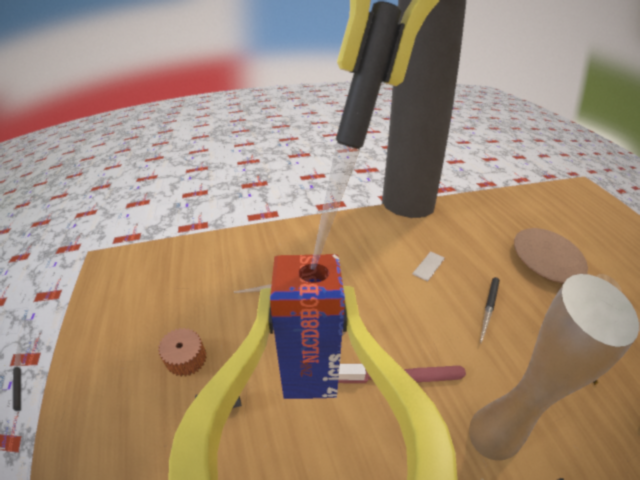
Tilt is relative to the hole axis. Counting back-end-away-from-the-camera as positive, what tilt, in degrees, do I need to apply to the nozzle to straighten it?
-9.4 degrees

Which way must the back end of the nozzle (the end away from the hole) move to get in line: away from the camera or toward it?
Toward it

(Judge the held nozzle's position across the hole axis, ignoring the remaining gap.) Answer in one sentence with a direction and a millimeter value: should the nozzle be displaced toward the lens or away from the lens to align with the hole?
It should be displaced 2.2 mm toward the lens.

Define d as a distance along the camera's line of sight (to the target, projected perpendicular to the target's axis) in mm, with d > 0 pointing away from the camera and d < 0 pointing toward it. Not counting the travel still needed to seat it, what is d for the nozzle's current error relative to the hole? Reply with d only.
2.2

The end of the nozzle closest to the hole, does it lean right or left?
It leans left.

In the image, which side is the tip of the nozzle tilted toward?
Left
